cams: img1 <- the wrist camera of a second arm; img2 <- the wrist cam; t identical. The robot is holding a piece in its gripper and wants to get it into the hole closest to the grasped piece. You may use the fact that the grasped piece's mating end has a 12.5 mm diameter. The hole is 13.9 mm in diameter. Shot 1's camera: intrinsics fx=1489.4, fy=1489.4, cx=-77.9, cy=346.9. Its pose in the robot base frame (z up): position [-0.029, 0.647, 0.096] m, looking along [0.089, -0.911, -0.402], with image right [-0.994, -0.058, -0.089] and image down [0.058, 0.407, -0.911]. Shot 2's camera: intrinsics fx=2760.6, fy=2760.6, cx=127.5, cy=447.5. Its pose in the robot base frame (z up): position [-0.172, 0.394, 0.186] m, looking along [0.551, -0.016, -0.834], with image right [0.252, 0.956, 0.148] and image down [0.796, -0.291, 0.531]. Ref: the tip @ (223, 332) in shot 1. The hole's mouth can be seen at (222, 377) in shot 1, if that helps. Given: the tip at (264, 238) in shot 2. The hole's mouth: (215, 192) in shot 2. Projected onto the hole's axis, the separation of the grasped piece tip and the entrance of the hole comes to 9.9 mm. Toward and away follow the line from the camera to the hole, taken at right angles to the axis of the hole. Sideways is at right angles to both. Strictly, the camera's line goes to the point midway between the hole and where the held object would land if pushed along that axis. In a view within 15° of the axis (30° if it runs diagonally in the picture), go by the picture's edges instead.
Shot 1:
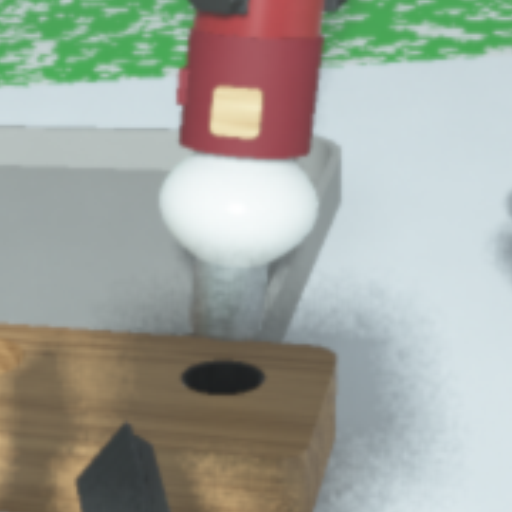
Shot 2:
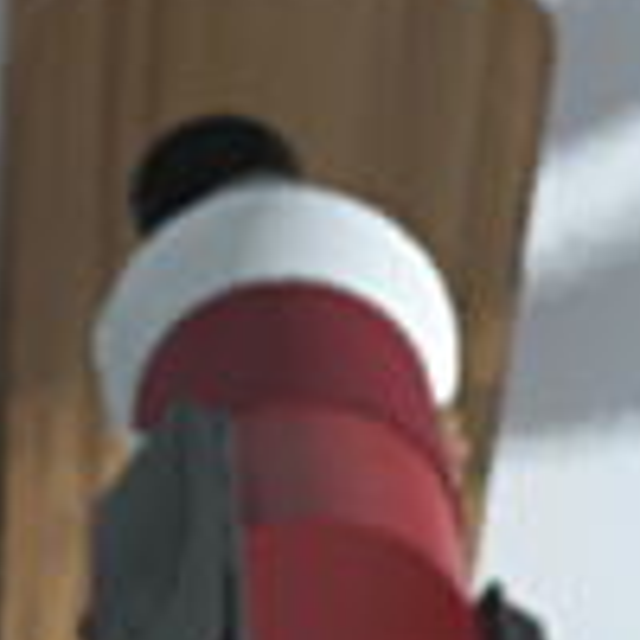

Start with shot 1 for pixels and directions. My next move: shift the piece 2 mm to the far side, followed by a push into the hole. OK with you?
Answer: No. Tilt the piece's tail end 6 degrees left and 8 degrees to the near side, pivoting on its tip. Then make that move, and push it straight in.
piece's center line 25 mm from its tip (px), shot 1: (239, 190)
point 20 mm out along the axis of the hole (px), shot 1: (221, 273)
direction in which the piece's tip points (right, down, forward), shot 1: [-0.04, 0.95, 0.30]
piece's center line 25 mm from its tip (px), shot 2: (278, 370)
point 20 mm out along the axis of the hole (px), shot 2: (259, 307)
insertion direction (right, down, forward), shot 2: [-0.15, -0.53, 0.83]
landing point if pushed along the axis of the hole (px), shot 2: (242, 184)
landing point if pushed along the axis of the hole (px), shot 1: (224, 383)
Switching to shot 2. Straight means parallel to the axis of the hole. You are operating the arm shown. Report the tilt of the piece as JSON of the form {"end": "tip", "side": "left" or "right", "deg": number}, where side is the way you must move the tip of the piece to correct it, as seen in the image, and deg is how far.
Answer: {"end": "tip", "side": "left", "deg": 6}
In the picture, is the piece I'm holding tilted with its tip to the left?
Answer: No
